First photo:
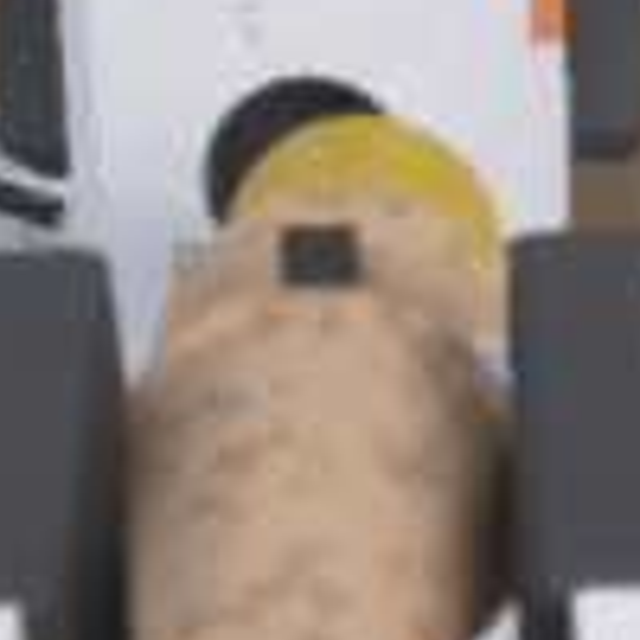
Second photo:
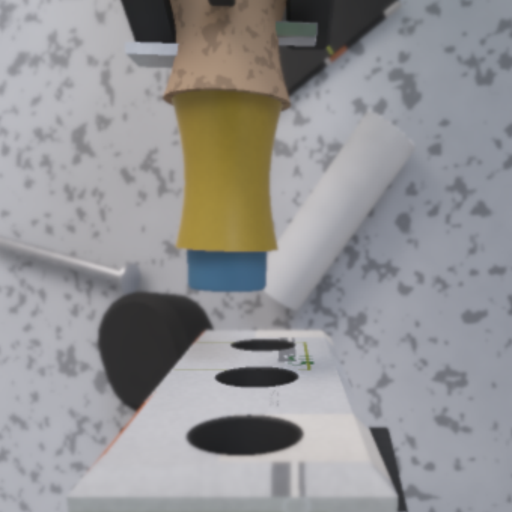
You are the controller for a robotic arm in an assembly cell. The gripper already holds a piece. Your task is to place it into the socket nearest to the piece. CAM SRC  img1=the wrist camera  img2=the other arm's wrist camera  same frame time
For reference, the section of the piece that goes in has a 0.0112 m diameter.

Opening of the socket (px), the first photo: (308, 178)
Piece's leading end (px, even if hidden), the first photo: (370, 222)
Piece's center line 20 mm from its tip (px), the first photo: (348, 342)
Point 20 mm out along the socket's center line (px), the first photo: (291, 285)
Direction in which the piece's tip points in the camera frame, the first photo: [0.07, -0.21, 0.98]
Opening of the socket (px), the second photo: (256, 376)
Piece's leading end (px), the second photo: (227, 287)
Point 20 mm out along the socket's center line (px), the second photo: (255, 239)
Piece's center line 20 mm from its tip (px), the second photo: (227, 136)
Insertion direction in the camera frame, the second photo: [0.00, 0.97, 0.25]
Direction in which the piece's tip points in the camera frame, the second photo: [-0.03, 0.96, 0.27]
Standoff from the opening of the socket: 13.4 mm
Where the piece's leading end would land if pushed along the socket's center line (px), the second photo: (229, 378)
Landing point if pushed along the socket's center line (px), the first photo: (374, 156)
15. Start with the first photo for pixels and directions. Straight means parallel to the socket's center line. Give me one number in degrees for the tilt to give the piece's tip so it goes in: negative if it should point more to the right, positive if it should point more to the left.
+2°
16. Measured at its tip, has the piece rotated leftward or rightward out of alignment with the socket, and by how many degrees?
Rightward, 2°
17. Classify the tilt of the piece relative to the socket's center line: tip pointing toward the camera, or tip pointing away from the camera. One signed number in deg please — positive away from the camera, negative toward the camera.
1
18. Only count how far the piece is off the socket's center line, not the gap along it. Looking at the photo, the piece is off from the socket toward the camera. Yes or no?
Yes
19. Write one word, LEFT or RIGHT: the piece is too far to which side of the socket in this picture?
RIGHT
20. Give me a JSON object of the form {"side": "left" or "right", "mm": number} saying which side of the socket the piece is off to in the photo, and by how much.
{"side": "right", "mm": 3.7}
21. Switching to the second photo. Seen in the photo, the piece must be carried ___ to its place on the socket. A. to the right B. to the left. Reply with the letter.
A
